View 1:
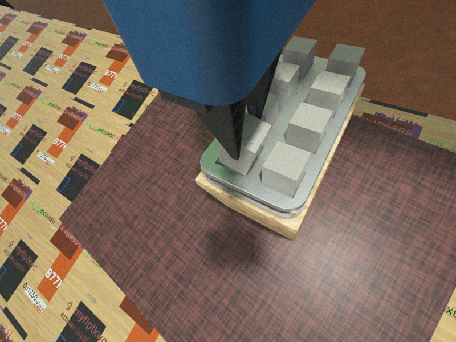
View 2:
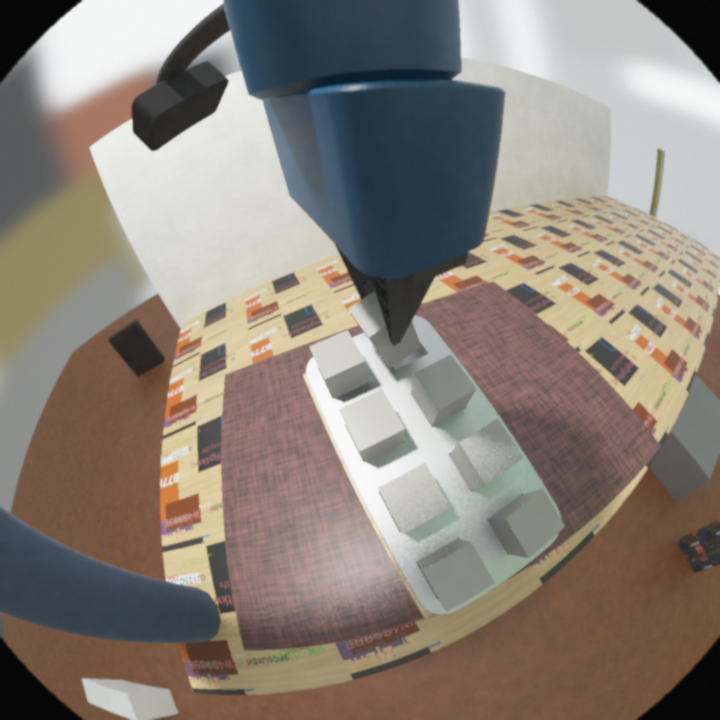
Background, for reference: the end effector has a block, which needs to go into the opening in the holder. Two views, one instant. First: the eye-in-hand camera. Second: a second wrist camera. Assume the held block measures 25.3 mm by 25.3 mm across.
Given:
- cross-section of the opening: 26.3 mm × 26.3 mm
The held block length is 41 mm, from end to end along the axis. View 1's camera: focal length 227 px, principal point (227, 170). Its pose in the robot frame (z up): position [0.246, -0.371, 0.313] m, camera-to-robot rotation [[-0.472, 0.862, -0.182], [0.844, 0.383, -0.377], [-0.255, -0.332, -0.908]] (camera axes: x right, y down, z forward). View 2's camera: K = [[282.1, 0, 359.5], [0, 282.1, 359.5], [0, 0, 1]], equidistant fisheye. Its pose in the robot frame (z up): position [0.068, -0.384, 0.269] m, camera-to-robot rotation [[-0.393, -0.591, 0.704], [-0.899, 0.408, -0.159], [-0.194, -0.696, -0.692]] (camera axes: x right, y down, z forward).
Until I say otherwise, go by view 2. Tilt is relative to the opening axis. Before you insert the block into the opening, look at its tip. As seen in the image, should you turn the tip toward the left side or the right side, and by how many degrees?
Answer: The left side, 15 degrees
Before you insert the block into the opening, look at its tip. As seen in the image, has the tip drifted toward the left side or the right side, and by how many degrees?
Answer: The right side, 15 degrees
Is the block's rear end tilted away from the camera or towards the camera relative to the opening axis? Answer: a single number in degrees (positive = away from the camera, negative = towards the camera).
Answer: -7
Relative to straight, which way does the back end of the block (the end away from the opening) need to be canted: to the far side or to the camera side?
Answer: Far side
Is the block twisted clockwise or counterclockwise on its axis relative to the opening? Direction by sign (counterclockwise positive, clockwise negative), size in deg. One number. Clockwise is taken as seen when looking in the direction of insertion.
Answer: 2
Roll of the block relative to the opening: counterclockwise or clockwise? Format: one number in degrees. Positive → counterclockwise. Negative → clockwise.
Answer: 2
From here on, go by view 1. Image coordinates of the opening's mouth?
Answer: (235, 157)
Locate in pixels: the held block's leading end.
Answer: (239, 156)
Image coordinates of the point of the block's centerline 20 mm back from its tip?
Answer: (242, 145)
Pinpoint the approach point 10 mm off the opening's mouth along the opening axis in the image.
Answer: (234, 150)
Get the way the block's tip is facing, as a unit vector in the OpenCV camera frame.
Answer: [-0.08, 0.38, 0.92]
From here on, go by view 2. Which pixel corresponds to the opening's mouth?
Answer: (402, 347)
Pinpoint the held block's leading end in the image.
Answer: (395, 344)
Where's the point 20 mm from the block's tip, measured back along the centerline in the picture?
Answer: (387, 329)
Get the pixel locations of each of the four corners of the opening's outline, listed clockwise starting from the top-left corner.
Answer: (376, 341), (408, 327), (428, 353), (395, 369)
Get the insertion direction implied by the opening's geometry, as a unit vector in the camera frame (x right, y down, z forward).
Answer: [0.09, 0.53, 0.84]
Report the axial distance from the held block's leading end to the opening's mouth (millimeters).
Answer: 5.3
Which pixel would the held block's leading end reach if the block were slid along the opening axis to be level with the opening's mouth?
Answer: (395, 349)
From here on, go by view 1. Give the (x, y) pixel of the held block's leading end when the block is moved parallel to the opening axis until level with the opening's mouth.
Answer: (239, 160)
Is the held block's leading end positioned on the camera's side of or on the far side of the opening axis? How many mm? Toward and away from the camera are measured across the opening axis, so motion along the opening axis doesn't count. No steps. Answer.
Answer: 3.9 mm to the camera's side
